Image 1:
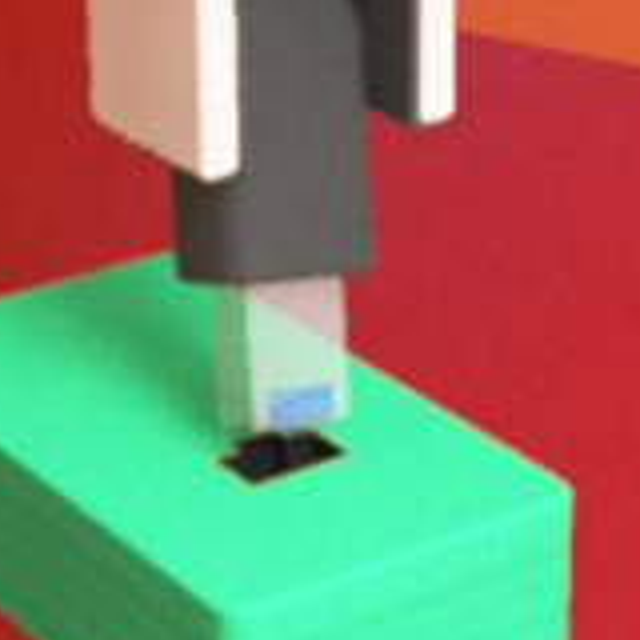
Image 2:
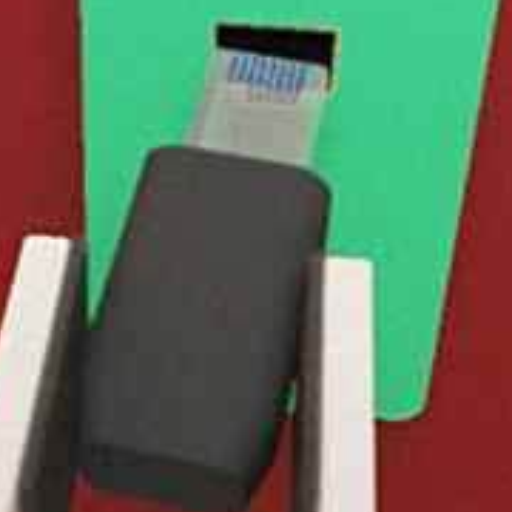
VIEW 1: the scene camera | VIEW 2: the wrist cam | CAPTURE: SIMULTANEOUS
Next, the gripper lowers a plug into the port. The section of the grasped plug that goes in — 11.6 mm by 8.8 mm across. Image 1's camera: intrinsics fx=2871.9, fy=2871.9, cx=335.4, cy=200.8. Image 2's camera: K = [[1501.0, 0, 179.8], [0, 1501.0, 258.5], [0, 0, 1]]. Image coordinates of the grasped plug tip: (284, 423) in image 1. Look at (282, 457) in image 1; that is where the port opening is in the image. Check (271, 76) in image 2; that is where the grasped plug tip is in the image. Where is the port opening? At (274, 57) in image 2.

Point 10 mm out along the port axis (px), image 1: (281, 369)
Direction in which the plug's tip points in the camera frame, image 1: [0.06, 1.00, 0.04]
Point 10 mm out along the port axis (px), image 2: (270, 111)
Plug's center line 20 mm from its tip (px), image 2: (227, 236)
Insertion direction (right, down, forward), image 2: [0.09, -0.64, 0.76]
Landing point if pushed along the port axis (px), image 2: (272, 56)
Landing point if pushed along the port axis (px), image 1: (285, 457)
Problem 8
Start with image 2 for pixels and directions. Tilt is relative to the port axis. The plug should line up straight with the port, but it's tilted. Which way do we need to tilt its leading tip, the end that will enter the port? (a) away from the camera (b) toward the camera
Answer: a
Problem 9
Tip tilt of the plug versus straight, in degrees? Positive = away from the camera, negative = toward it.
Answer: -18°
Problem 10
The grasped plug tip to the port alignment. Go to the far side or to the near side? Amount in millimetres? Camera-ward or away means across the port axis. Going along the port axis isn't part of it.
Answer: 0 mm
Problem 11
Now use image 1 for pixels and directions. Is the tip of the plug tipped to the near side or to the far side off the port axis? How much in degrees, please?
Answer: 20° to the near side
